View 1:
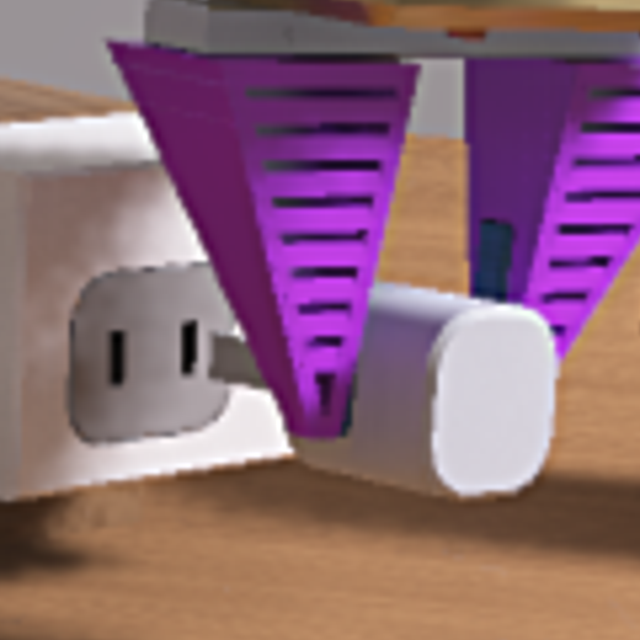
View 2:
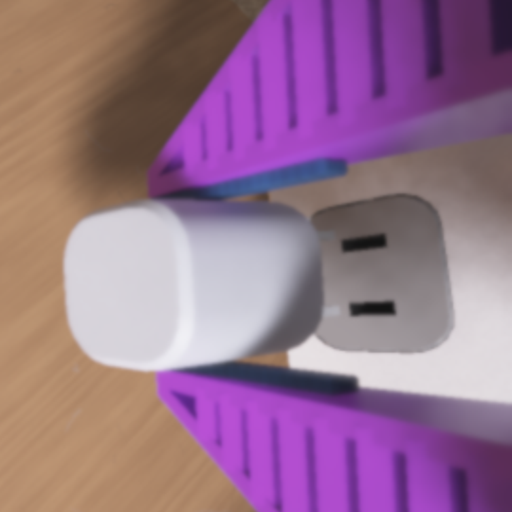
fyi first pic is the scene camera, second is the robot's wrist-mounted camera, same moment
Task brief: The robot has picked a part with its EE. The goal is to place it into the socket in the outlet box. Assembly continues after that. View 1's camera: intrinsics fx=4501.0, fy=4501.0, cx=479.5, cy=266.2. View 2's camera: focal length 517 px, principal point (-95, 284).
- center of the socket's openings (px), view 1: (153, 353)
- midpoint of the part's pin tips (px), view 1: (248, 352)
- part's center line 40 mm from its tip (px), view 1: (466, 398)
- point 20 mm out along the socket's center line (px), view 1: (253, 378)
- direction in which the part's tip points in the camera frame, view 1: [-0.72, -0.13, 0.69]
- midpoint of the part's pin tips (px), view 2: (318, 273)
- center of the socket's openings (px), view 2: (367, 275)
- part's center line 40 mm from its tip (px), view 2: (141, 284)
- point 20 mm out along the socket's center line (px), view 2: (296, 279)
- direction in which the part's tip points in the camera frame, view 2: [0.93, -0.05, 0.35]
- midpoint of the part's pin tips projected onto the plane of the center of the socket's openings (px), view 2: (388, 270)
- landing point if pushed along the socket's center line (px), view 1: (150, 328)
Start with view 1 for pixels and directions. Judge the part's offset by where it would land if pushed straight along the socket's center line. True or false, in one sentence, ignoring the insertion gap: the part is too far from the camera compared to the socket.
False, it is not too far from the camera.
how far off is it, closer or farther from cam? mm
closer, 1.6 mm
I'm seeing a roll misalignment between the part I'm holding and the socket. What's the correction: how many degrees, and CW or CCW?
3.4° CCW
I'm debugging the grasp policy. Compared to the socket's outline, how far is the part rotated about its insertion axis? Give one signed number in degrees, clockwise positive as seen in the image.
3.4°
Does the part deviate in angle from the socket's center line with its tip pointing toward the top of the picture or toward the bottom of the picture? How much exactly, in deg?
down, 1.3°
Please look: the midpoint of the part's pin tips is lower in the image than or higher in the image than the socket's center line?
higher
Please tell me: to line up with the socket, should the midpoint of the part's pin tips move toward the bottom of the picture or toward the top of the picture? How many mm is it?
down, 3.1 mm
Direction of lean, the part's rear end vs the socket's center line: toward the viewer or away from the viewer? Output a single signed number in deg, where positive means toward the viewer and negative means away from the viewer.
-0.3
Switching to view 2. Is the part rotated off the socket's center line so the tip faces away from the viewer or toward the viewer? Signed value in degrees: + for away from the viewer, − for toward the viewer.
1.1
